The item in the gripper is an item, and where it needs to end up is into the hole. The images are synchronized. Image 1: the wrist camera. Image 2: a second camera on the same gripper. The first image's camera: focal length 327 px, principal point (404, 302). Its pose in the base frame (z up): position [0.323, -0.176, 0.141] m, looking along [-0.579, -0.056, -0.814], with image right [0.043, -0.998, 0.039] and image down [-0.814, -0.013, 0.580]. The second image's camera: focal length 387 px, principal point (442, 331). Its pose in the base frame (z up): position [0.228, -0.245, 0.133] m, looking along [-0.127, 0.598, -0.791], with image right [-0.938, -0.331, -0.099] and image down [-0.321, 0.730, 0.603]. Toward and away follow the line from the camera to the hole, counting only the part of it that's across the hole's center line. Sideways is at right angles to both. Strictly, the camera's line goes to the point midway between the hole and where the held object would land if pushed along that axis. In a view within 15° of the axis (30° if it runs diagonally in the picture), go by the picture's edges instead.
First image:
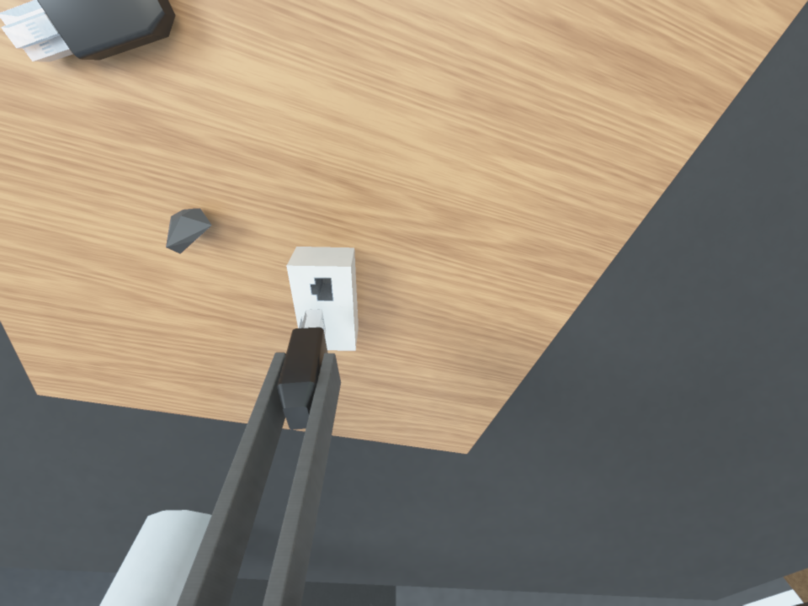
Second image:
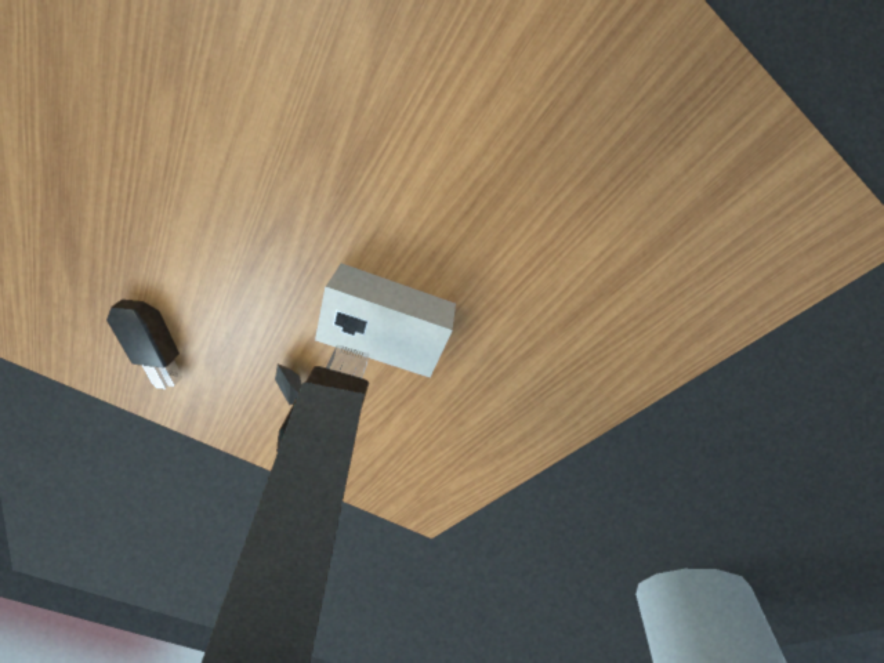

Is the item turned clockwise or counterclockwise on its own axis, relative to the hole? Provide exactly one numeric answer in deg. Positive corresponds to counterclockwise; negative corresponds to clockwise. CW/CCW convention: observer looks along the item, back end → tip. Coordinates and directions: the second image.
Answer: 2
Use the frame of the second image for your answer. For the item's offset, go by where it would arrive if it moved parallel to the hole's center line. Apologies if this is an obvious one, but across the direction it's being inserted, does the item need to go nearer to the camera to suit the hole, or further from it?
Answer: nearer
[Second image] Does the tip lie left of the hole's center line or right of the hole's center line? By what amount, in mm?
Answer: right, 5.4 mm
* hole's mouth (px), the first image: (324, 289)
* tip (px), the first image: (316, 320)
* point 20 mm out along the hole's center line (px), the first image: (315, 317)
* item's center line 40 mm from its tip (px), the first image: (301, 399)
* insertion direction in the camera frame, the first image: [-0.04, -0.58, 0.81]
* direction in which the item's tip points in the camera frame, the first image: [-0.10, -0.59, 0.80]
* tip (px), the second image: (352, 355)
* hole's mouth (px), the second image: (350, 323)
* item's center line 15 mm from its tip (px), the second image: (339, 384)
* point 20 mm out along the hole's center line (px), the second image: (333, 357)
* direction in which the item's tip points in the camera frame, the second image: [0.07, -0.56, 0.83]
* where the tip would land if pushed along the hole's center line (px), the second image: (363, 330)
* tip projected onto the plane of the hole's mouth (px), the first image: (322, 299)
